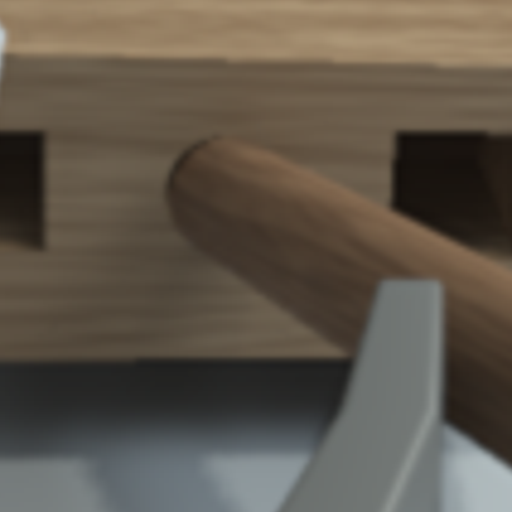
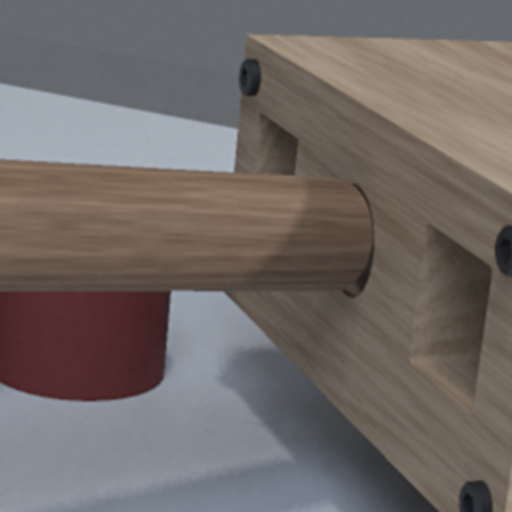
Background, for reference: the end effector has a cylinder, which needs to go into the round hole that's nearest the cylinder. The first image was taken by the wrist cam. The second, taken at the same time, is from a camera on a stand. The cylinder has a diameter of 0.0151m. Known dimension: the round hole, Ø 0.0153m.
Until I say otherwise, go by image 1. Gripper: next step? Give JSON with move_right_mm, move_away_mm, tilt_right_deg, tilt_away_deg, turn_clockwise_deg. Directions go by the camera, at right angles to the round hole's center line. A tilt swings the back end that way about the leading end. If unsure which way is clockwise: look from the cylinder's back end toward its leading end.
{"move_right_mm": -0.2, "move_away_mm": 0.8, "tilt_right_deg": -21, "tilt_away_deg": 7, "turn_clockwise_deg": 0}
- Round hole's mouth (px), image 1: (223, 193)
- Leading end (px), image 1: (225, 195)
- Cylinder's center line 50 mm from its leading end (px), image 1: (400, 299)
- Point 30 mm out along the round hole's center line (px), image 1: (224, 289)
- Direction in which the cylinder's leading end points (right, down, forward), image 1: [-0.48, -0.09, 0.87]
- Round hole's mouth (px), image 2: (351, 240)
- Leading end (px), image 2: (332, 235)
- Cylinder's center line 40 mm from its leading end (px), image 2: (90, 227)
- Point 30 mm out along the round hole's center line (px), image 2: (135, 242)
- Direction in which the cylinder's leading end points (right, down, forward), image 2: [0.77, -0.01, 0.64]
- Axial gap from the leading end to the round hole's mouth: 3 mm
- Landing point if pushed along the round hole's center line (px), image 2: (352, 234)
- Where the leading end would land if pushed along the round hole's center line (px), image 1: (225, 187)
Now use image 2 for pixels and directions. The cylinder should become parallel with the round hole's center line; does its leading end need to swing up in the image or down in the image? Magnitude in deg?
Up, 1.5°
